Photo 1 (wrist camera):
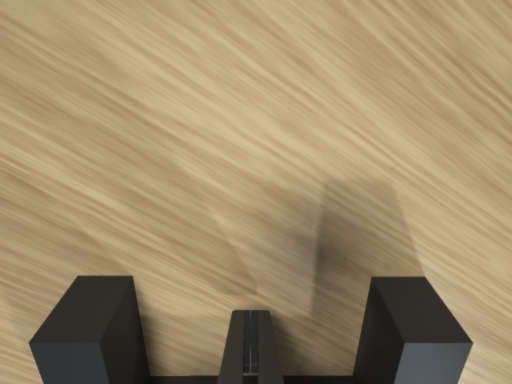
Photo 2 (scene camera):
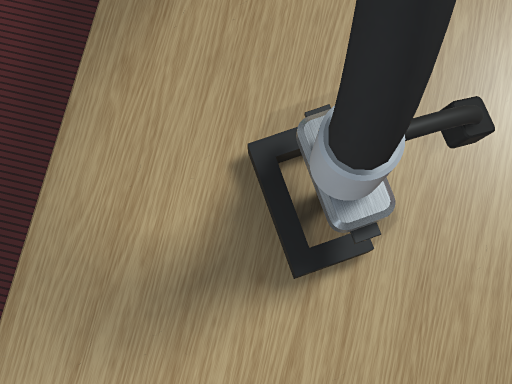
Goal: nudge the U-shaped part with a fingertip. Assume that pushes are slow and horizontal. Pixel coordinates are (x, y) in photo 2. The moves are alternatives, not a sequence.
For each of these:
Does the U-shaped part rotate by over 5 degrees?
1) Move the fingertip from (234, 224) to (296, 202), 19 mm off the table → No
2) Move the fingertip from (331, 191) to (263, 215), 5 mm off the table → No
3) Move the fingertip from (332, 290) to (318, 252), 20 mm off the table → No
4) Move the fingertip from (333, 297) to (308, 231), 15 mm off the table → No
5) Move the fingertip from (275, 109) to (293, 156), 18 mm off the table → No
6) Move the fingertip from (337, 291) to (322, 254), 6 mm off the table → No
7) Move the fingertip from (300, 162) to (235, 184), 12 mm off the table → Yes
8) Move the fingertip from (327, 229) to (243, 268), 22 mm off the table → Yes
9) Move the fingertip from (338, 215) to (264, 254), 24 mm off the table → Yes
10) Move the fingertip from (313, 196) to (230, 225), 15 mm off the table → No
